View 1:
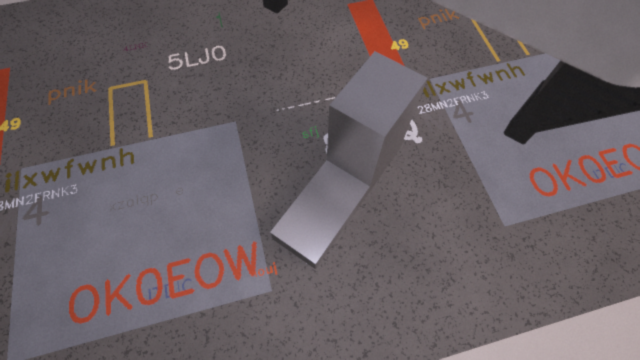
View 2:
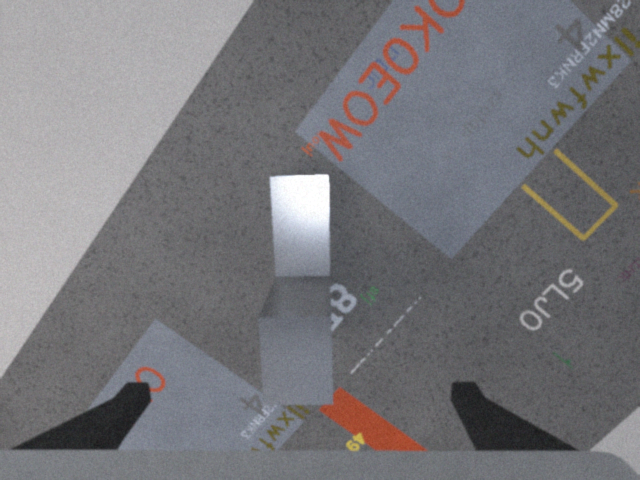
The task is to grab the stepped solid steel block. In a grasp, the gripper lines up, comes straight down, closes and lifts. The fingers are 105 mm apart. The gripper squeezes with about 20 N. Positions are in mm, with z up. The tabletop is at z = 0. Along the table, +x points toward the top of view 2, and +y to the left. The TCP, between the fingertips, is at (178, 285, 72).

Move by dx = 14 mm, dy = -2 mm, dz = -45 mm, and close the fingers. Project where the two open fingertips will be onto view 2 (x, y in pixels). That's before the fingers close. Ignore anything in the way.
(197, 304) and (426, 303)

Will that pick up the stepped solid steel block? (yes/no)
yes

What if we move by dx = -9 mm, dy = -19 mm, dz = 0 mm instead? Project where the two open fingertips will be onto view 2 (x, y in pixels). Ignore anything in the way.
(205, 414) and (501, 414)

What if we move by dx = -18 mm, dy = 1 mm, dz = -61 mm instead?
(206, 351) and (408, 351)
